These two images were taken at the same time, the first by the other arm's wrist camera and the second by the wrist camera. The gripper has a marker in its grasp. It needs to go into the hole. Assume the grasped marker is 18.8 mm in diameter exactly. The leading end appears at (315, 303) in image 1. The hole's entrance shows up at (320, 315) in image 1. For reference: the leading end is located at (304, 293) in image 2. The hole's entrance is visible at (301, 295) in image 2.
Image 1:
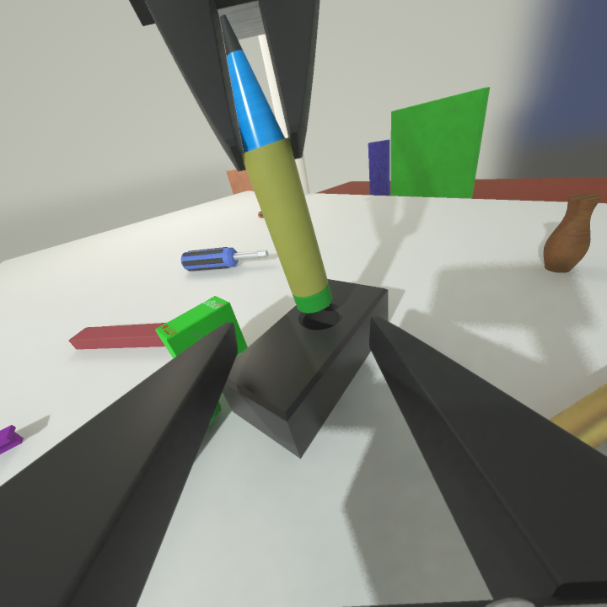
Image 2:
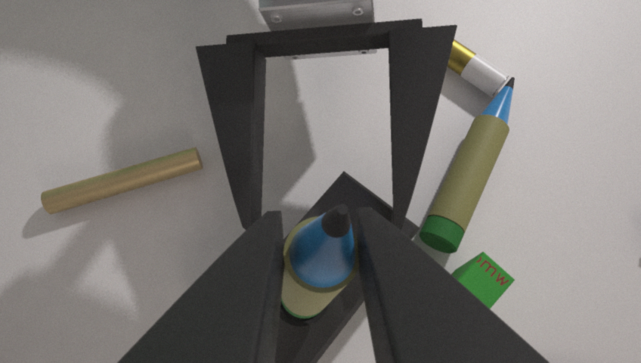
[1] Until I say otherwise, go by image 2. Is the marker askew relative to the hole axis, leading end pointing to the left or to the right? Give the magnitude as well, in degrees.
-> left, 6 degrees
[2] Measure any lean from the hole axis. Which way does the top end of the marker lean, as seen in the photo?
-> Right
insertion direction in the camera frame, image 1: [0.18, 0.83, 0.53]
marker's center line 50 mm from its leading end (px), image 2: (314, 270)
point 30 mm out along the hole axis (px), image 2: (296, 285)
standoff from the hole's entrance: 8.2 mm
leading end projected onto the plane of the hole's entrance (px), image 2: (305, 296)
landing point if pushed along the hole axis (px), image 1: (317, 316)
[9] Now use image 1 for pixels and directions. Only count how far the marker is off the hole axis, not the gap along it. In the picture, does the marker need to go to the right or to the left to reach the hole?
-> It needs to go to the right.
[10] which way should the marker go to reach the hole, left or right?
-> right
